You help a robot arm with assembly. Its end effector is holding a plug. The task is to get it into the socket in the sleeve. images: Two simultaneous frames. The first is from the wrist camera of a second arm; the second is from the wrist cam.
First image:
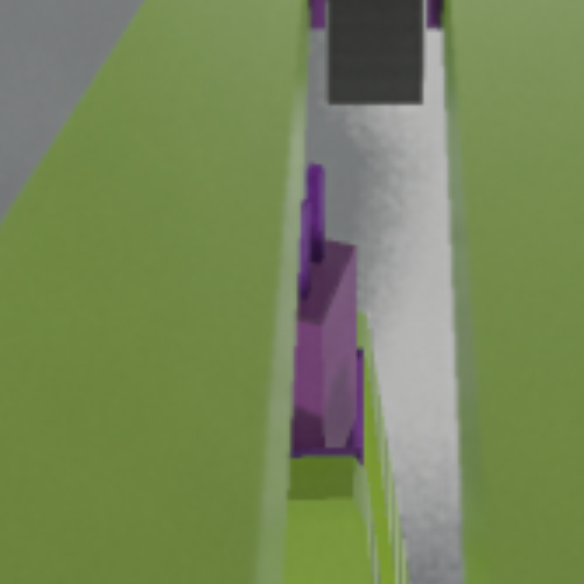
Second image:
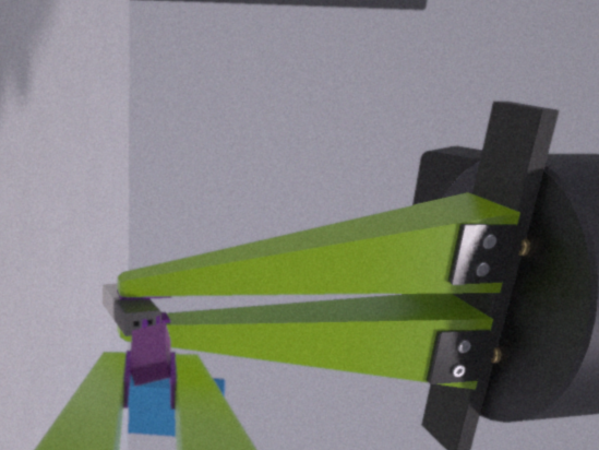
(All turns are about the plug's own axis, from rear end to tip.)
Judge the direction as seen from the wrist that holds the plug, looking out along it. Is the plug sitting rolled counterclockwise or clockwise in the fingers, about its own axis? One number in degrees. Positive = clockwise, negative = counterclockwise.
-17

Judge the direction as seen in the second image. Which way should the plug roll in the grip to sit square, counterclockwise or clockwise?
clockwise
